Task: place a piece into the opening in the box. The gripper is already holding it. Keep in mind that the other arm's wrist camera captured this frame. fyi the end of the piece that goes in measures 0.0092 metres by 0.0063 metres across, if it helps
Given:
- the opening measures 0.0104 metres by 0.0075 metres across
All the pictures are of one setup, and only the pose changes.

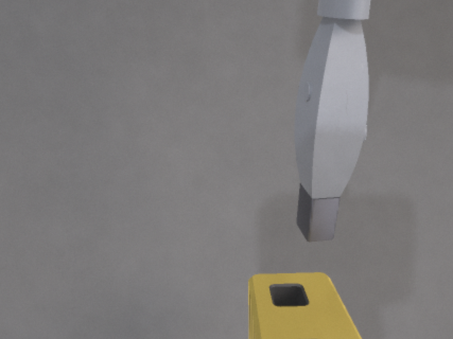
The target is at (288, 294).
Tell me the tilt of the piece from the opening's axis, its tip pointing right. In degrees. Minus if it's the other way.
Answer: -2
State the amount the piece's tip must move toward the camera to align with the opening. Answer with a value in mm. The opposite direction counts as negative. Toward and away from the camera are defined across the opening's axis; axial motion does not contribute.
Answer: 3.8
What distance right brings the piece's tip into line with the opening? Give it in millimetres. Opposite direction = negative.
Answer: -5.0
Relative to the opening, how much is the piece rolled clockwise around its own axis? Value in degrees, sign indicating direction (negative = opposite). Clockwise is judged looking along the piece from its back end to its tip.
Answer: -8
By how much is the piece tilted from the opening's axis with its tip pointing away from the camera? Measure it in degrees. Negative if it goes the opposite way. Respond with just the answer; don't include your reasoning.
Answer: 9
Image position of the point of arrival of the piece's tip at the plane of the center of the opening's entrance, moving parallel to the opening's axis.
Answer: (309, 288)

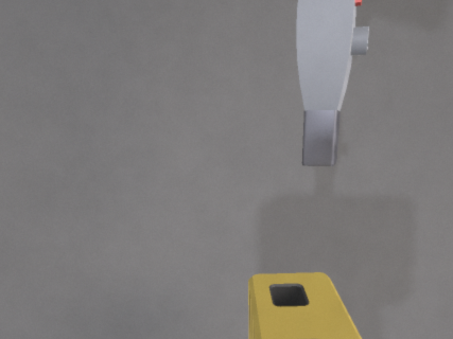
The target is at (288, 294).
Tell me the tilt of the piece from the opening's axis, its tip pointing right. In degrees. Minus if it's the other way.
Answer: 1
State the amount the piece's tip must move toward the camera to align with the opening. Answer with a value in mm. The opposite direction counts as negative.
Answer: 1.6
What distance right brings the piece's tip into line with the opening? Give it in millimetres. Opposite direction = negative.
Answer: -5.1
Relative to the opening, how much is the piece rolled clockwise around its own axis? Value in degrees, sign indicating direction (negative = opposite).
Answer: 18
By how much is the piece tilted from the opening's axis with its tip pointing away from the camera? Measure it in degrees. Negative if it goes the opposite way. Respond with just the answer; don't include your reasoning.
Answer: -7
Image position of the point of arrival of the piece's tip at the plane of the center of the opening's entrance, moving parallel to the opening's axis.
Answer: (309, 292)

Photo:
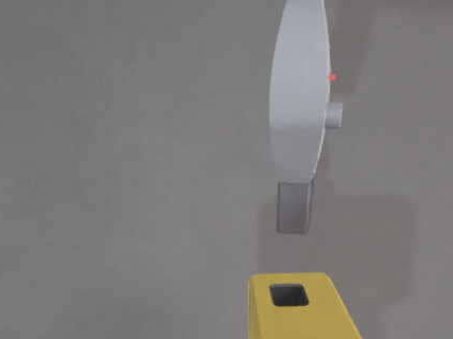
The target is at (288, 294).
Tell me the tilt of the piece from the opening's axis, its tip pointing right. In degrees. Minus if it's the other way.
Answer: 0
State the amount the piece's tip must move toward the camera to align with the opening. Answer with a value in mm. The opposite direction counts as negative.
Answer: -3.4
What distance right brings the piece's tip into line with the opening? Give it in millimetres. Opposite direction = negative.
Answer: -0.6
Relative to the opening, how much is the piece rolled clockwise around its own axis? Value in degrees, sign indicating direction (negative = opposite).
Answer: 16
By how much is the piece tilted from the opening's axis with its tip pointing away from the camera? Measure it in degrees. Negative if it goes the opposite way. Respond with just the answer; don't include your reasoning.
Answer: 0
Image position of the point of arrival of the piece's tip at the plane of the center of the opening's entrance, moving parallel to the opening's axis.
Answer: (290, 301)

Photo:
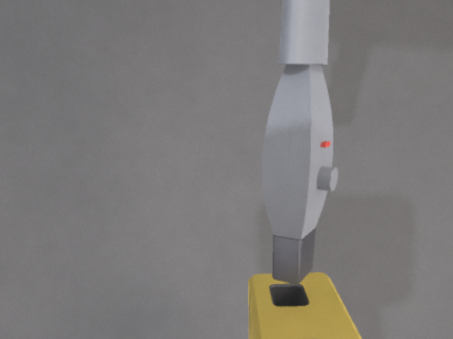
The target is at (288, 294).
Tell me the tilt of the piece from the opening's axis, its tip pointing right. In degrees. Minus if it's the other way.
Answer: 0
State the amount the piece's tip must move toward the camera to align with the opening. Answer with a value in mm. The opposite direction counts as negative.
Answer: -3.7
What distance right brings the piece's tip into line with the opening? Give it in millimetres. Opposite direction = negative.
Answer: -0.7
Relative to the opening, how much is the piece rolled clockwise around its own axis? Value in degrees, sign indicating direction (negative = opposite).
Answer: 32
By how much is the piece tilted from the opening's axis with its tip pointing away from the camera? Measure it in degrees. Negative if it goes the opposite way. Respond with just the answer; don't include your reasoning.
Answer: 0
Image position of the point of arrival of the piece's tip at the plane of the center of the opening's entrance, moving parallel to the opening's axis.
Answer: (291, 302)

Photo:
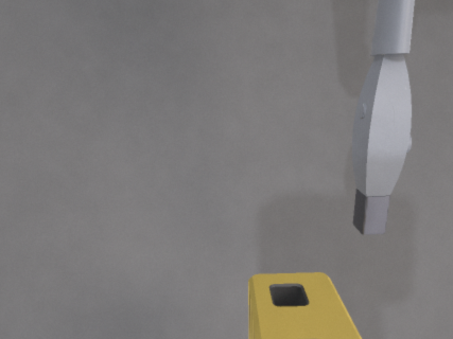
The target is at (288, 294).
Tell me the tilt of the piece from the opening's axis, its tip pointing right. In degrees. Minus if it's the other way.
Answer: 1
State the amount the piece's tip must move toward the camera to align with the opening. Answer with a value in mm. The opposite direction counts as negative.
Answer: 23.9
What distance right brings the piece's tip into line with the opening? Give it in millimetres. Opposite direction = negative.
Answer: -18.2
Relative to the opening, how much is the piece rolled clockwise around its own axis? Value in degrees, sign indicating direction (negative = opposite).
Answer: 0
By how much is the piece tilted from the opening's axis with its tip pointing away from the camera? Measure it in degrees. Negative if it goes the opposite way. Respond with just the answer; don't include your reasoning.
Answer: 0
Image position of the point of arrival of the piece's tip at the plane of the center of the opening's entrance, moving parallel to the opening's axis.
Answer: (363, 261)

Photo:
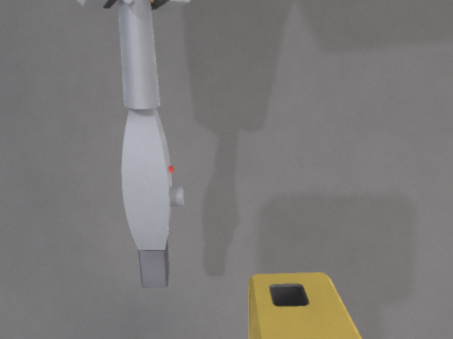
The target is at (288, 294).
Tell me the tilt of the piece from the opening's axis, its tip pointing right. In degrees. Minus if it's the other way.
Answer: -3
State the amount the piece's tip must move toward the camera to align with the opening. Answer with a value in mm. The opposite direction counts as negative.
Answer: 10.1
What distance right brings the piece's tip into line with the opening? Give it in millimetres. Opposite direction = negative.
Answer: 32.5
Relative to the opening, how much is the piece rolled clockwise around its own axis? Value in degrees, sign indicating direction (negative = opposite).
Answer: -4
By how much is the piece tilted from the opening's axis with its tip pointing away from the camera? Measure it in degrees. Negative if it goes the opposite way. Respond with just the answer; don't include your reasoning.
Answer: 3
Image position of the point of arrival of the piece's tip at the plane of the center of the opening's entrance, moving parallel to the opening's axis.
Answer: (156, 280)

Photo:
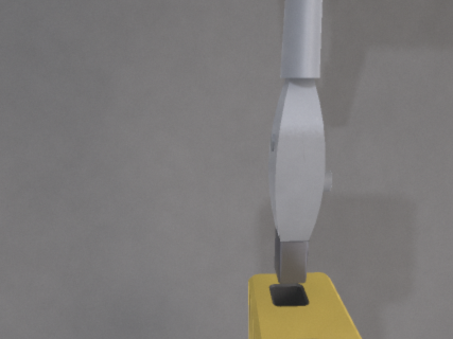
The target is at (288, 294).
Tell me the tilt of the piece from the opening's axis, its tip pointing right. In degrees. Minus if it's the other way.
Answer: 0
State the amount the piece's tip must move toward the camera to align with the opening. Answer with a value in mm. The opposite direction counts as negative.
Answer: 0.0
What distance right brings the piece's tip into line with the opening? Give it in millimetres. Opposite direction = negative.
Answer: 0.0
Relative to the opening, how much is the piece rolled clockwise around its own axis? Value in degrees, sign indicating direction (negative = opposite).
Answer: 0
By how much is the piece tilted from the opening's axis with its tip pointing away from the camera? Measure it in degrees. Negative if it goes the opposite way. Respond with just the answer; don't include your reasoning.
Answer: 0
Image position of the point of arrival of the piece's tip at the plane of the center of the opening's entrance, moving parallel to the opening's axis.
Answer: (288, 294)

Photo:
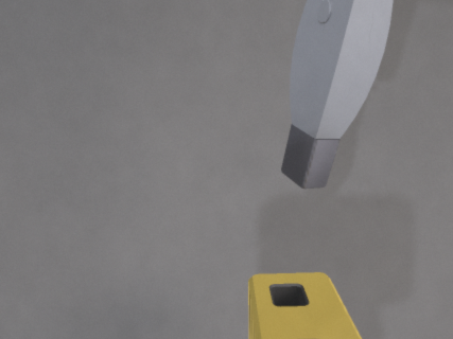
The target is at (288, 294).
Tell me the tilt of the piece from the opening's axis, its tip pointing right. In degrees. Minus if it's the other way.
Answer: -11
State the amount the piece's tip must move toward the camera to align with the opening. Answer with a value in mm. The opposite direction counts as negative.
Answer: 2.8
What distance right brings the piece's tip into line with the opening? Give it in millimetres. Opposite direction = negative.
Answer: -1.8
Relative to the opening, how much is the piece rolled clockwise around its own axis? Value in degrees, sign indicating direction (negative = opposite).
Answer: -26
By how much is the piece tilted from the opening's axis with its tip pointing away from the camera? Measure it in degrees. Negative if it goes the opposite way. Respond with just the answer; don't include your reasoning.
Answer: 9
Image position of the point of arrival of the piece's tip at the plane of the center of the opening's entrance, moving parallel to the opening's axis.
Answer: (296, 289)
